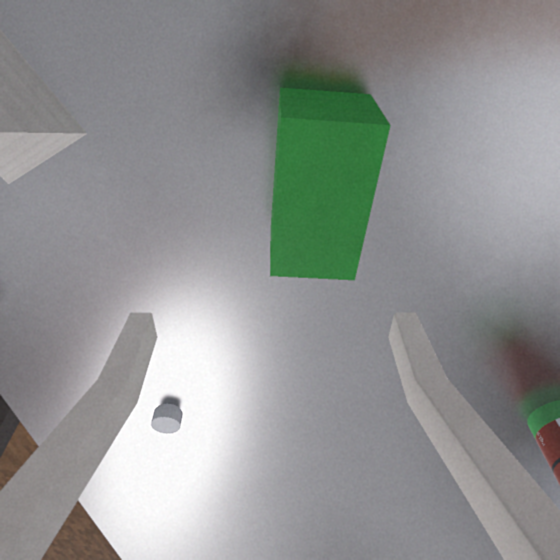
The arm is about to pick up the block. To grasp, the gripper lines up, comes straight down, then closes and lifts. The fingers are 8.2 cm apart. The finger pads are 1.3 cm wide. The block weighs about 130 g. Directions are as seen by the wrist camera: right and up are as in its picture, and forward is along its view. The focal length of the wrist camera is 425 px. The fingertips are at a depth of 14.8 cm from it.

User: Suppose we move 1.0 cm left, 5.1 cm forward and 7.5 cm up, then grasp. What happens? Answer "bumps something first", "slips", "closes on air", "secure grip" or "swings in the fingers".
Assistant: bumps something first

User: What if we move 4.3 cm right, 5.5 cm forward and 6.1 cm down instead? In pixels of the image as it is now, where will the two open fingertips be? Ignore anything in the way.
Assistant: (278, 442) and (450, 441)

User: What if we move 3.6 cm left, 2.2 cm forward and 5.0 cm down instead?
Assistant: (80, 444) and (286, 443)
